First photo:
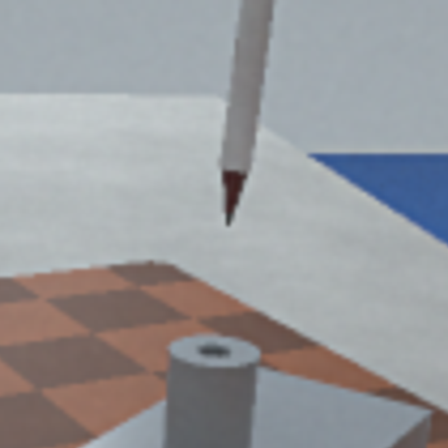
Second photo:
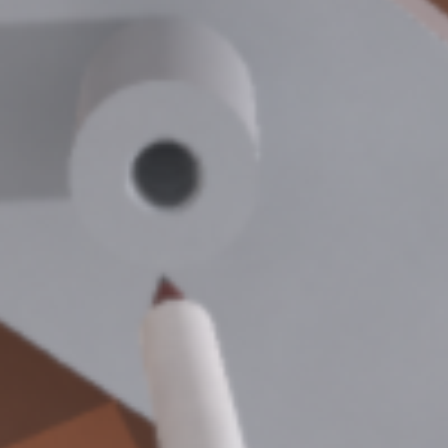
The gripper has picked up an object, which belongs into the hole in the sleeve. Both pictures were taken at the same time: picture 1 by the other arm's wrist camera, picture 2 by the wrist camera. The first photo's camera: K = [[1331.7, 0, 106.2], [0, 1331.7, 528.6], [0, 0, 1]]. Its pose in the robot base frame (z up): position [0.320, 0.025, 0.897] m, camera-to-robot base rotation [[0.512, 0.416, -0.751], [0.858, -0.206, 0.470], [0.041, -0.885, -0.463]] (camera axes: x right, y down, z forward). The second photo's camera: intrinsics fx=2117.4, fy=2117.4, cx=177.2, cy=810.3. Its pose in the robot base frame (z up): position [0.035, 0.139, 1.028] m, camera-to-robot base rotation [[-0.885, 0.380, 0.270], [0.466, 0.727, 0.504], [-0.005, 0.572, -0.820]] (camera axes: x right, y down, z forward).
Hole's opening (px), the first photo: (214, 350)
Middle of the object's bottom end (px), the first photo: (227, 226)
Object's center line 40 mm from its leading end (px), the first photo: (252, 43)
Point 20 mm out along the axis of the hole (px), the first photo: (221, 269)
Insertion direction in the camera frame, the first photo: [-0.04, 0.89, 0.46]
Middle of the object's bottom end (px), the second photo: (163, 278)
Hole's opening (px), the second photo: (164, 176)
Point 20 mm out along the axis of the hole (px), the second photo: (162, 237)
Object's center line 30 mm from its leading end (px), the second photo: (194, 417)
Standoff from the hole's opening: 30.1 mm
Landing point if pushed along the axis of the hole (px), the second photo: (166, 183)
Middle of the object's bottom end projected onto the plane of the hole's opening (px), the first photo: (217, 350)
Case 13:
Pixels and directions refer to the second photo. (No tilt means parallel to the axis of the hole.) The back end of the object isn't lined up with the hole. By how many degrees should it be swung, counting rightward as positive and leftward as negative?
-6°
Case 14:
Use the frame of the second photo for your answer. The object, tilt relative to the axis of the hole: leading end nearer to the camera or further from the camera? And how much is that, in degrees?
Nearer, 4 degrees
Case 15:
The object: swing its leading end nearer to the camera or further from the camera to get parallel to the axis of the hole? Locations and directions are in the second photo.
Further
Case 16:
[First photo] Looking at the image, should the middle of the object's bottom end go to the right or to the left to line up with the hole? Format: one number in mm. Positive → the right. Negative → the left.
-0.7
